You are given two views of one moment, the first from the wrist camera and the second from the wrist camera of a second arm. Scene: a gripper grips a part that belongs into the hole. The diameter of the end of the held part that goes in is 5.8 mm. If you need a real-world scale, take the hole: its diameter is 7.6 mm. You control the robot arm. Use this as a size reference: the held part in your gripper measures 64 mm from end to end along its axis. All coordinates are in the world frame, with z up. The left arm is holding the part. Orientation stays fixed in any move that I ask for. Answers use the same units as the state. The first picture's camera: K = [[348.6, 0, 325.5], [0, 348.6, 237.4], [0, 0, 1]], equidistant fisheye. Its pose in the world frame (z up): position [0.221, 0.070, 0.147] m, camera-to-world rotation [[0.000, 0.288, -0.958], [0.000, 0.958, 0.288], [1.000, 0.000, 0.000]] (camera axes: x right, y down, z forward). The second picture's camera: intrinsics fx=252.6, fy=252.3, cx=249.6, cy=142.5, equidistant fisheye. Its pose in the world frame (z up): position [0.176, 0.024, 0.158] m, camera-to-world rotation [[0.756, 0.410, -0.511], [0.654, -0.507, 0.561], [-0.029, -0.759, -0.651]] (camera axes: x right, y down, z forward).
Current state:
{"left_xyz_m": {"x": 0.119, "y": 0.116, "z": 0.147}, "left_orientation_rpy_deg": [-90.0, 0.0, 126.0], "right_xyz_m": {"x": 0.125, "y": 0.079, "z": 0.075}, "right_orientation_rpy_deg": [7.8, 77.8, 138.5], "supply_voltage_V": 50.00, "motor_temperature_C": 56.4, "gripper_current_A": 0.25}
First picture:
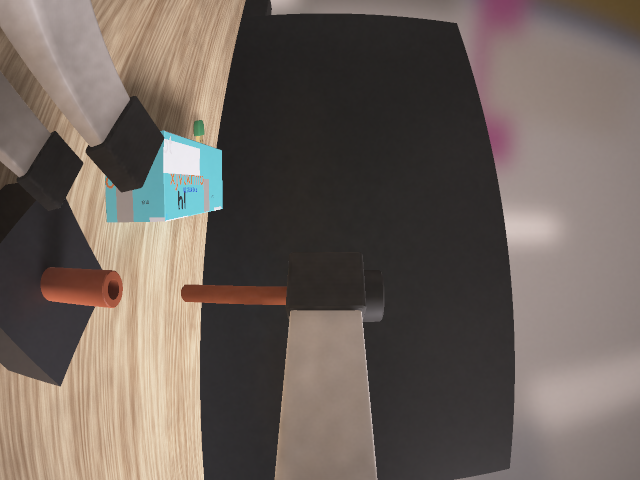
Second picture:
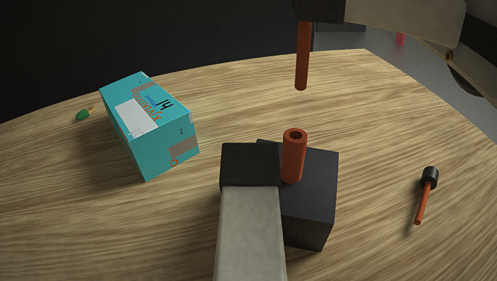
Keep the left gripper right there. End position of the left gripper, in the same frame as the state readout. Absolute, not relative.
{"x": 0.119, "y": 0.116, "z": 0.147}
